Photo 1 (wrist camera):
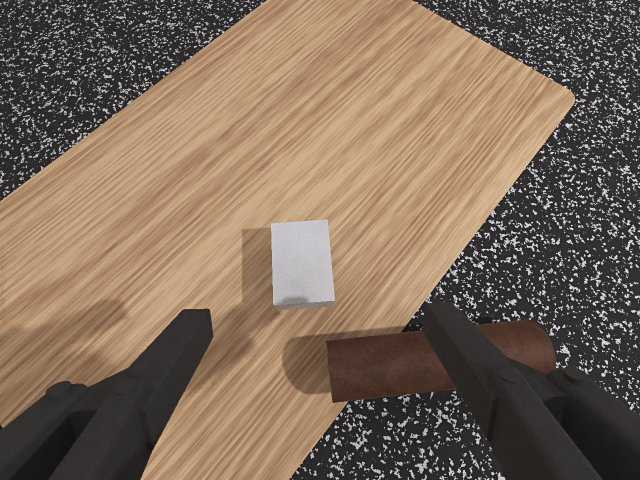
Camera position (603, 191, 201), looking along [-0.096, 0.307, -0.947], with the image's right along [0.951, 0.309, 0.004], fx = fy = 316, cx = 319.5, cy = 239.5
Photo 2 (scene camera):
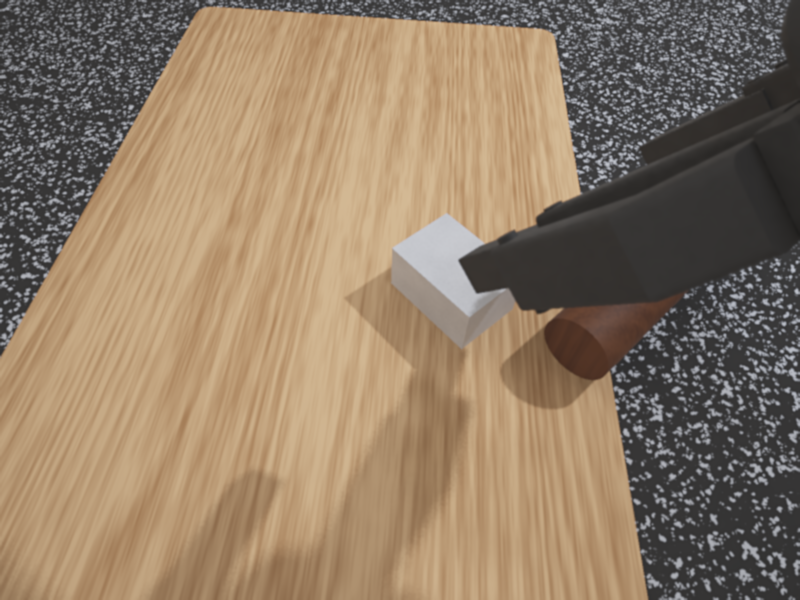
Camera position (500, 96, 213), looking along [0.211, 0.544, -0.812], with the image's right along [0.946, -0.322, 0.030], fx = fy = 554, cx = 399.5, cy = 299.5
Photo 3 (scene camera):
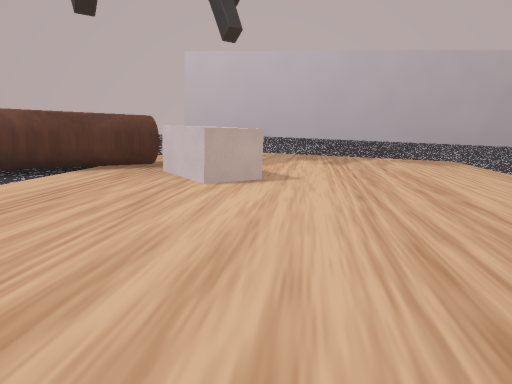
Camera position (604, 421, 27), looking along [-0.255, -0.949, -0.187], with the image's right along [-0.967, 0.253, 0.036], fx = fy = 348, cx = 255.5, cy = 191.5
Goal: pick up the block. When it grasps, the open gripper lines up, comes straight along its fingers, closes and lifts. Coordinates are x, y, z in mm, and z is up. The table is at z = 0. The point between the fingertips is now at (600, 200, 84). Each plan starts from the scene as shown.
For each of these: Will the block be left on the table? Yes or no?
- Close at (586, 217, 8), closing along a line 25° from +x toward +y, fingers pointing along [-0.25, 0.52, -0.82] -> No
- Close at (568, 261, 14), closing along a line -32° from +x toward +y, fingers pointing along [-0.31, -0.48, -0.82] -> Yes
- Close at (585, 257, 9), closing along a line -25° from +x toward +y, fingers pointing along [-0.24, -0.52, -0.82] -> Yes
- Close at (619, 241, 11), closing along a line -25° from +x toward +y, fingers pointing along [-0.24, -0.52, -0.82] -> Yes
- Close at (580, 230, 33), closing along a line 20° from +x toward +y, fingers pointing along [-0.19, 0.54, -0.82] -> Yes
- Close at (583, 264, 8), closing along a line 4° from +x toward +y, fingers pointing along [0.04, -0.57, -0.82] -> Yes
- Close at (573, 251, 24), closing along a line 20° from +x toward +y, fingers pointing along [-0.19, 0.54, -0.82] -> No
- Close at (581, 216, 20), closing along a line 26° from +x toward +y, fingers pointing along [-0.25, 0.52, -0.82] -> No
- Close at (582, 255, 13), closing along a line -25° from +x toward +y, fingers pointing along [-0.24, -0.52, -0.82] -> Yes
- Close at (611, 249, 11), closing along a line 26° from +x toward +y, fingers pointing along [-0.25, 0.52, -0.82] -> Yes
